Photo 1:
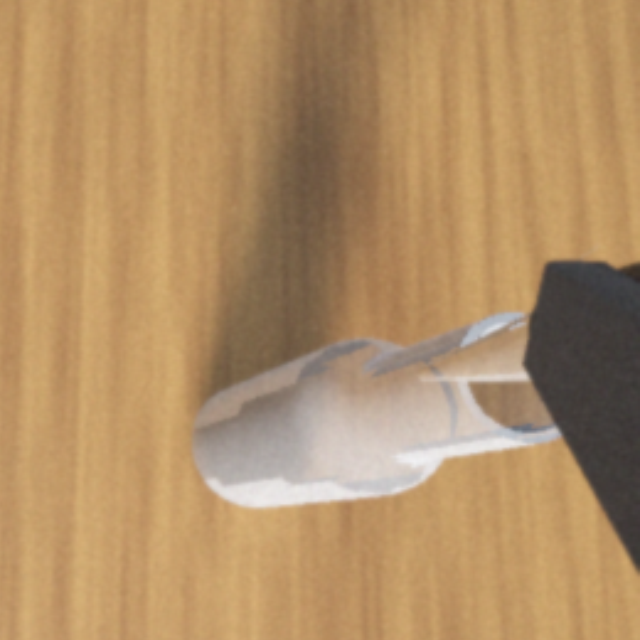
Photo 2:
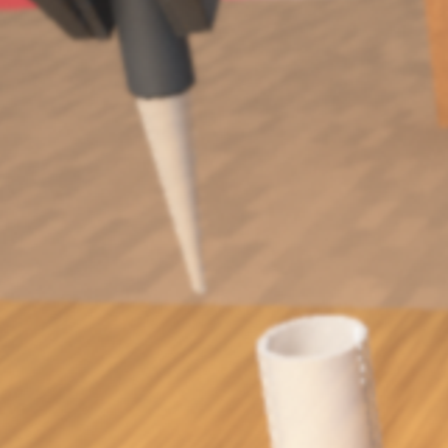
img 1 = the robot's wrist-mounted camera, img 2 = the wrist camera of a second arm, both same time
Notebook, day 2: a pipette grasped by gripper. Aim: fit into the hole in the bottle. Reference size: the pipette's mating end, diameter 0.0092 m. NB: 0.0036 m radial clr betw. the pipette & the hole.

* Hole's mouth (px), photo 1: [521, 377]
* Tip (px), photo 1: [423, 374]
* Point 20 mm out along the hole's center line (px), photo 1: [603, 356]
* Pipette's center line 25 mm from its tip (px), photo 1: [519, 350]
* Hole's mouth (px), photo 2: [312, 337]
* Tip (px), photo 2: [200, 290]
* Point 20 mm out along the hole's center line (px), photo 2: [296, 231]
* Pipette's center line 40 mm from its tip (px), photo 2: [159, 71]
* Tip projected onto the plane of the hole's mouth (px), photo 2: [208, 340]
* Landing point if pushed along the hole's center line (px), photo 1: [393, 383]
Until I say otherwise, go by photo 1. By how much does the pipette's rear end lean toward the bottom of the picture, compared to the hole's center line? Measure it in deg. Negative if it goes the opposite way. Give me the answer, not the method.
1.5
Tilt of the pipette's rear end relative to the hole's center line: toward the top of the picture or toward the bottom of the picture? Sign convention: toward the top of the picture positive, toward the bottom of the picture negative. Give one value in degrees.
-1.5
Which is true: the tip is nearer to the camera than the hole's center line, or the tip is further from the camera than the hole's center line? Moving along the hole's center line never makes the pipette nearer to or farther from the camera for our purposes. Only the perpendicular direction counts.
Nearer
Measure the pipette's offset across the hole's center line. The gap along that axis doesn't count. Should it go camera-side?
No.
